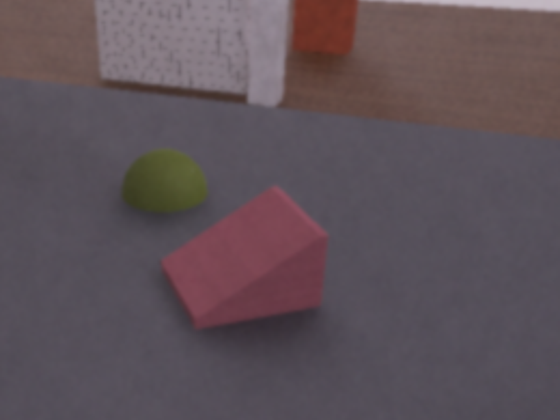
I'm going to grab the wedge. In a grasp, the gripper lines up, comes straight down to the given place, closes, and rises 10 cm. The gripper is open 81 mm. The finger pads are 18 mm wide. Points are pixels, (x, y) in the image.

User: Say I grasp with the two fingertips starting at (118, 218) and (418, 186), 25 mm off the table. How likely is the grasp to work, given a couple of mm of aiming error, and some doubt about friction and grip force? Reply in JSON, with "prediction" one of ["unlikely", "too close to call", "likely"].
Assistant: {"prediction": "unlikely"}
